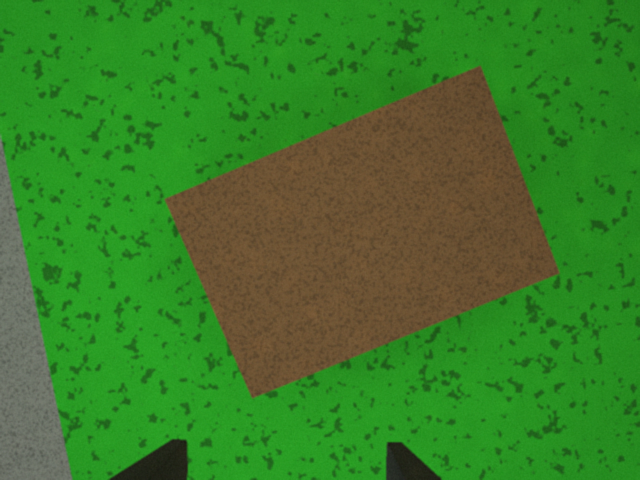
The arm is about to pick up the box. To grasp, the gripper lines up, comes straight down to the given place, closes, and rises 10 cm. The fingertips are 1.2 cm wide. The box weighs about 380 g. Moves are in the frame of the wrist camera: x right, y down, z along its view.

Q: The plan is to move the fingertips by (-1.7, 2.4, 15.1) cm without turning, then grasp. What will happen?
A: It slips out as the fingers close.
